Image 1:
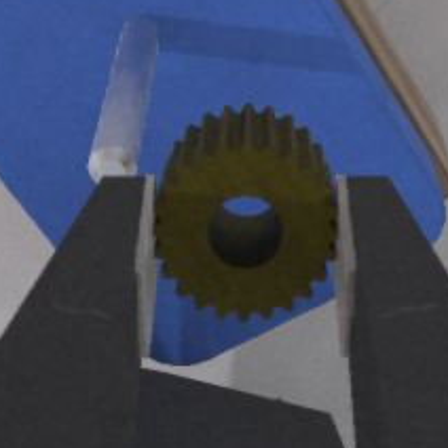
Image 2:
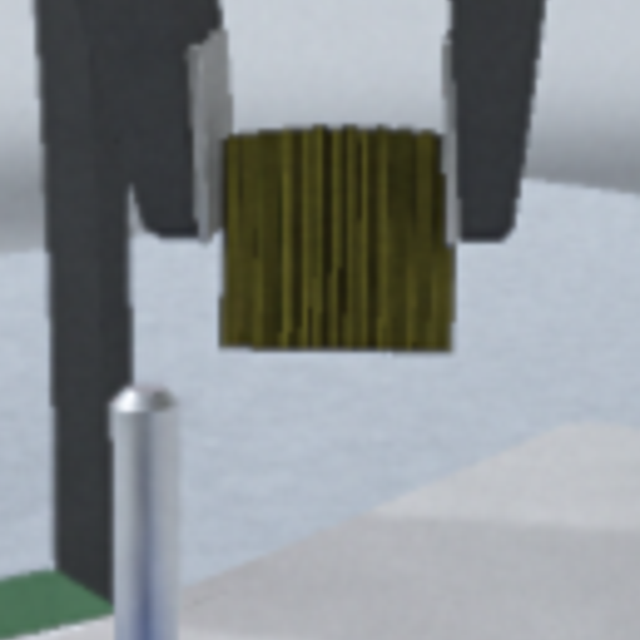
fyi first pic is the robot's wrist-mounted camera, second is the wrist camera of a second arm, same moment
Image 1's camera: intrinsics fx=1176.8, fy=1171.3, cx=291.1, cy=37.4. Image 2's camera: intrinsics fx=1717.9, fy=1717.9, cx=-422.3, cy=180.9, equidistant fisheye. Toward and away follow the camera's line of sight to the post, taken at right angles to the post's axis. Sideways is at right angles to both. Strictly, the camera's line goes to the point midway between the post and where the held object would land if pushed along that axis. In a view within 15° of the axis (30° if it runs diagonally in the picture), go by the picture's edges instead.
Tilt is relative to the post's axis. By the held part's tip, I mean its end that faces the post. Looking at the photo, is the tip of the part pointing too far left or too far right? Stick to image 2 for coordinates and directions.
It's pointing too far left.

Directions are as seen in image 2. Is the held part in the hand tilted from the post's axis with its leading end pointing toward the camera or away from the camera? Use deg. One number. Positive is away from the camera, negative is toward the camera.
-13.8

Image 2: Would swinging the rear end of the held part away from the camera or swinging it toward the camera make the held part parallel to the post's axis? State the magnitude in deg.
Toward, 13.8°

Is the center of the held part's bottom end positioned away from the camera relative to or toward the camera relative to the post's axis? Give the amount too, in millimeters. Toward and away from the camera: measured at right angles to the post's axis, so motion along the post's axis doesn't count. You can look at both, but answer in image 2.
Toward, 3.3 mm

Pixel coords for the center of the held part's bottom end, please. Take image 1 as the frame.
(247, 184)

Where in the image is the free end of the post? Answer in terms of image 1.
(111, 172)

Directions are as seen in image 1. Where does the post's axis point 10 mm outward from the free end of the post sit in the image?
(103, 210)

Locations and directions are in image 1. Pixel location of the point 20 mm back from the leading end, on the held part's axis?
(245, 232)

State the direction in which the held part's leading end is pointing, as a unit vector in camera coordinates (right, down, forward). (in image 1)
[-0.03, -0.17, 0.98]

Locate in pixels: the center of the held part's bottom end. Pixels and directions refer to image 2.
(336, 351)

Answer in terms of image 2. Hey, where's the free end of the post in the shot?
(146, 388)

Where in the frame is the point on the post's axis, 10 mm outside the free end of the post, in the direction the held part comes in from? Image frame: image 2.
(144, 289)

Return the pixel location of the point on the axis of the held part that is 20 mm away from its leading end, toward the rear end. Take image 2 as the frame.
(338, 143)

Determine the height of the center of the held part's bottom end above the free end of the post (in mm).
4.1 mm

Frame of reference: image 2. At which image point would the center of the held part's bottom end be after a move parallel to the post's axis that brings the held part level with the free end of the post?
(336, 393)

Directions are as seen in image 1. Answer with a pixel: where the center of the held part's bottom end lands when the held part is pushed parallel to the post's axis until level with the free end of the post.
(247, 169)
